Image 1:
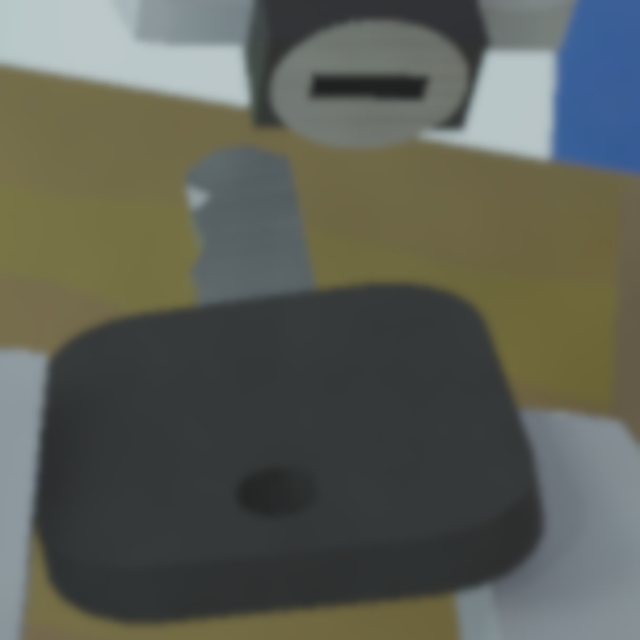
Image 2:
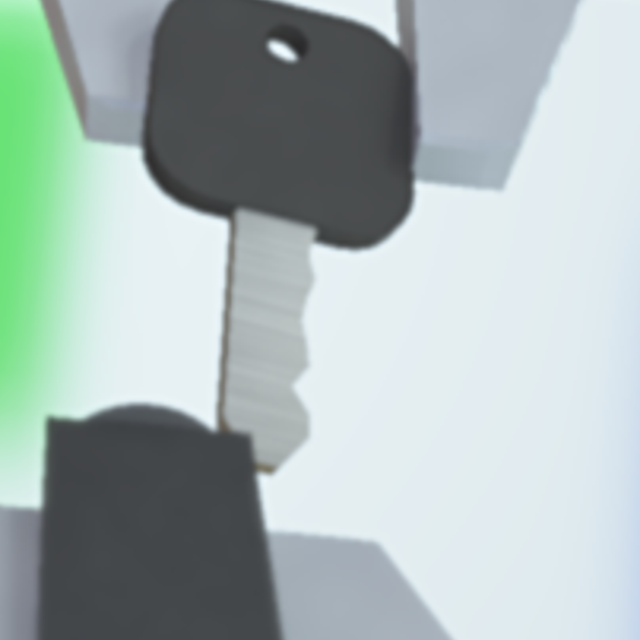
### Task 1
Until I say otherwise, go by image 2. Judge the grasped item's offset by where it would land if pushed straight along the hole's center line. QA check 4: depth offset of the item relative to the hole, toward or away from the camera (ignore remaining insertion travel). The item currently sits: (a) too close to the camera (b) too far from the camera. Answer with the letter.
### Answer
b
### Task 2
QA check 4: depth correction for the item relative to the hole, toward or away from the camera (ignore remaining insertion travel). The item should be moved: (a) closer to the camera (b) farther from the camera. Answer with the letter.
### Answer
a
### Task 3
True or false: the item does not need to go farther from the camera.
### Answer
True
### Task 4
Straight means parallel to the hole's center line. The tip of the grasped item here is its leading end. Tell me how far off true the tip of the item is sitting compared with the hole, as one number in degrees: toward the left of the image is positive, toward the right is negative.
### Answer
9°
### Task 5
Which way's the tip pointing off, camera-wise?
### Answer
Away from the camera.
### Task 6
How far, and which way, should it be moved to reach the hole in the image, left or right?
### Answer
8.7 mm left
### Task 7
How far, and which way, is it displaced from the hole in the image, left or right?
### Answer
8.7 mm right
